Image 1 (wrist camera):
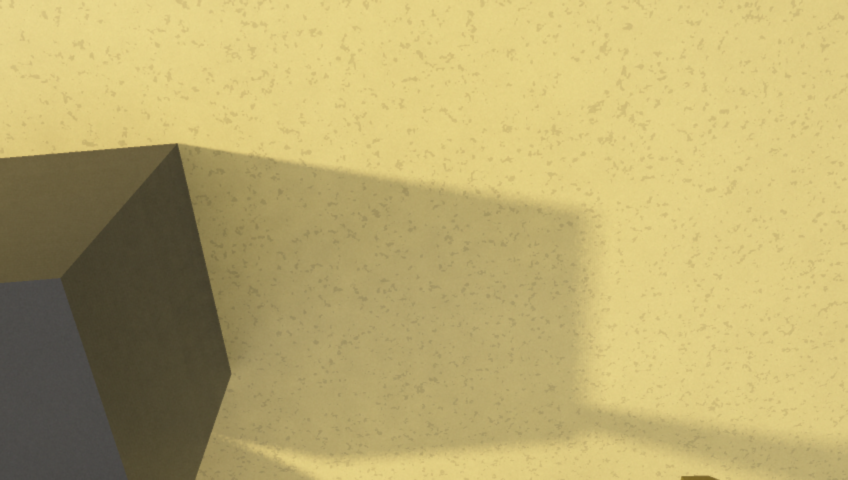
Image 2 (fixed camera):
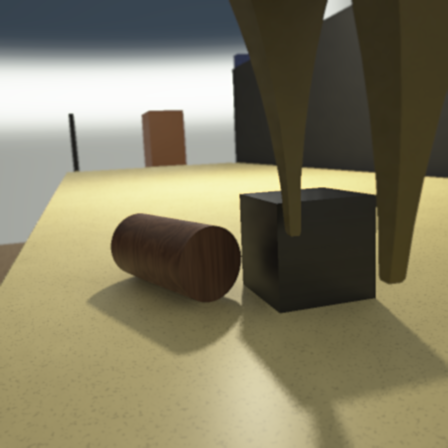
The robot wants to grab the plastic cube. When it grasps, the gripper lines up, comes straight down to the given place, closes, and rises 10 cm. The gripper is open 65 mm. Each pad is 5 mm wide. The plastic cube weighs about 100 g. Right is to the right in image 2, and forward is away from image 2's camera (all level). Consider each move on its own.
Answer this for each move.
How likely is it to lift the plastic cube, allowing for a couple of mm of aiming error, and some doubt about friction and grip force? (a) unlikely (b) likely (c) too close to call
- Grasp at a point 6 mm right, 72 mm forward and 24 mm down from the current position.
b
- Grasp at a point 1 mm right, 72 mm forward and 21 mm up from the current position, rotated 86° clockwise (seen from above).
a
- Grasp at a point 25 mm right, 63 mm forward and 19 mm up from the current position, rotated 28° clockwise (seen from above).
a
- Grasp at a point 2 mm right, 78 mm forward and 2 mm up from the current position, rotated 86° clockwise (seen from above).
b
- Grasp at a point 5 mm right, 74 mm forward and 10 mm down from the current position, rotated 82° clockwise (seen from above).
b
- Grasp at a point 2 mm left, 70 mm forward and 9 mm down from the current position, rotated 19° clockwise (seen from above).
b
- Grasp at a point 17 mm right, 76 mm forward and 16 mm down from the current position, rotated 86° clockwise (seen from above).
a
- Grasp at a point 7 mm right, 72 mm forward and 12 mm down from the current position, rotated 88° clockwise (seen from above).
b
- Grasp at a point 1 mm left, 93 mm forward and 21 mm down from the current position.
a
